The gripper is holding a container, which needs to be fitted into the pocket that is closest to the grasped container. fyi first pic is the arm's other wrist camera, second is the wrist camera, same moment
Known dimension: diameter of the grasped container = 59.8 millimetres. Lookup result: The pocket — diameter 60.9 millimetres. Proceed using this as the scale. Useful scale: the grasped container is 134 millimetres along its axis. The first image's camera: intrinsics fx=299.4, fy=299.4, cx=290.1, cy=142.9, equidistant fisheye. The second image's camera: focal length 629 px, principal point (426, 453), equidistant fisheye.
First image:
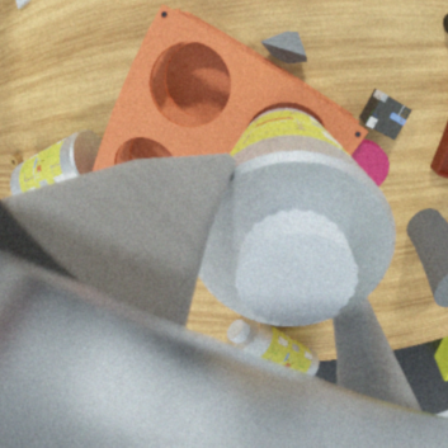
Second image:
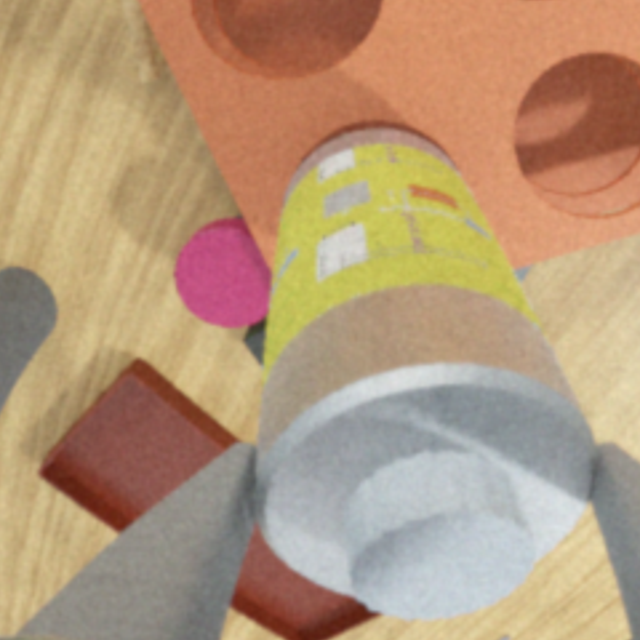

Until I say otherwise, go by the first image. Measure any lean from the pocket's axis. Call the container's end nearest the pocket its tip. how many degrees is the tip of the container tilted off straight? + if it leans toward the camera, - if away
-7°
